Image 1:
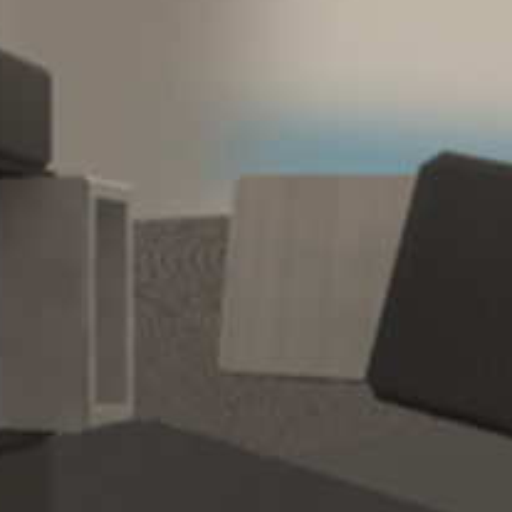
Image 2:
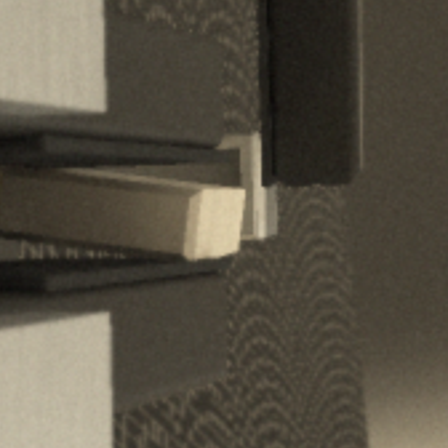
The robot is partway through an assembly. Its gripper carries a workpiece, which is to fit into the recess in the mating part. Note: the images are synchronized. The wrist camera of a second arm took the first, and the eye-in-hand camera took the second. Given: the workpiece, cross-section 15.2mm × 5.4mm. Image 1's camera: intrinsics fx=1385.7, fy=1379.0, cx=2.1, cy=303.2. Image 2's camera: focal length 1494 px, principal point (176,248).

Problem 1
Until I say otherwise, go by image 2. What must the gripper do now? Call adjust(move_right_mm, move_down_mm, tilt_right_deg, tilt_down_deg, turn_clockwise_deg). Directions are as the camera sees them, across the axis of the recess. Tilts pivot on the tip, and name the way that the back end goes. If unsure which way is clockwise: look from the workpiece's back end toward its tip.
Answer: adjust(-2.1, -1.9, 2, -1, -8)

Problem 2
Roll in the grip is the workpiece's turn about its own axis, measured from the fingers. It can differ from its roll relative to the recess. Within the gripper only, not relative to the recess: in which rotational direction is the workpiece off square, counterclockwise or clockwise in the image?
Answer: Clockwise

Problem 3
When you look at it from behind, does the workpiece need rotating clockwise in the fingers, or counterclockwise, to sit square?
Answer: counterclockwise
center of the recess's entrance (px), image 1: (111,303)
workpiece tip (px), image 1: (233,277)
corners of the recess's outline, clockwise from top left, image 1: (94,196), (127,202), (127,405), (94,411)
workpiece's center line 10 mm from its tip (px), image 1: (362,281)
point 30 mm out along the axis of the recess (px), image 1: (508,303)
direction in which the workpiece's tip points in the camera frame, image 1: [-0.90, -0.04, 0.44]
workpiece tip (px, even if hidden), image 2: (157,208)
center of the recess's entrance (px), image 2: (151,188)
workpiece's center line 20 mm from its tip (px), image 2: (105,213)
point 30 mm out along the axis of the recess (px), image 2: (85,184)
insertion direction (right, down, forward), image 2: [0.15, -0.03, 0.99]
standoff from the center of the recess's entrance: 9.4 mm
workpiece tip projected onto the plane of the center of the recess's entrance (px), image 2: (173,208)
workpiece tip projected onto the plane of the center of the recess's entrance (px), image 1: (120,278)

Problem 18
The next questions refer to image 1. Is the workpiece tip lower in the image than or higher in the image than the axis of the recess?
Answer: higher

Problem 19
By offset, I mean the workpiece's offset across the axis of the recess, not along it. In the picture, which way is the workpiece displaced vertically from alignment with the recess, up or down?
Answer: Up
